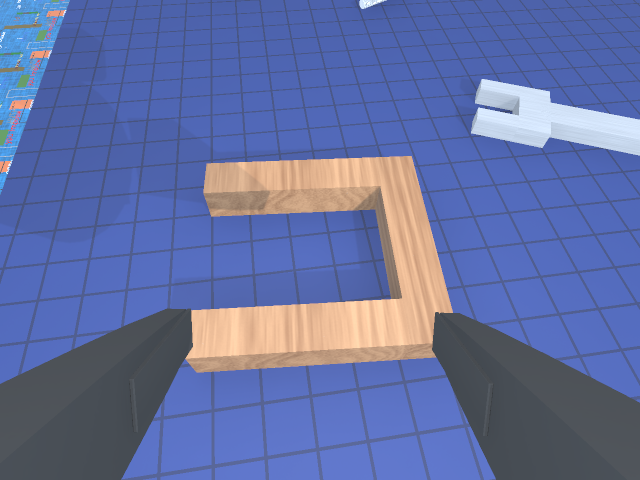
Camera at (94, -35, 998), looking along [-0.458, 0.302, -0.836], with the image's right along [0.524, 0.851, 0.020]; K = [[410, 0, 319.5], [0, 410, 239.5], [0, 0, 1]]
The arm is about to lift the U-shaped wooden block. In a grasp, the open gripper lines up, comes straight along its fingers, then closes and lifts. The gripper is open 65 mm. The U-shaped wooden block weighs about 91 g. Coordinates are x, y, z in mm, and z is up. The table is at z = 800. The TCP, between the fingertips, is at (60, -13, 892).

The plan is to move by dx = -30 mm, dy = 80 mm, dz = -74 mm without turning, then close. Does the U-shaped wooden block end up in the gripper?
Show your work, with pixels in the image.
Open fingertips: (352, 255) and (479, 257)
Their height above the table: 18 mm
Way in: clear.
The fingers overlap it by 11 mm from their tips.
Width at the pads: 22 mm
Once gripped, the pads press on it about 5° from head-on.
Weight: about 91 g
Center of mass: (337, 250)
The pads can hold that.
Answer: Yes.

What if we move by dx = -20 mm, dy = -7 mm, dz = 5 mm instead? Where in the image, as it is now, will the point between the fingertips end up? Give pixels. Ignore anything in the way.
(255, 273)

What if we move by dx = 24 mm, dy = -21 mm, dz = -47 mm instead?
(296, 476)
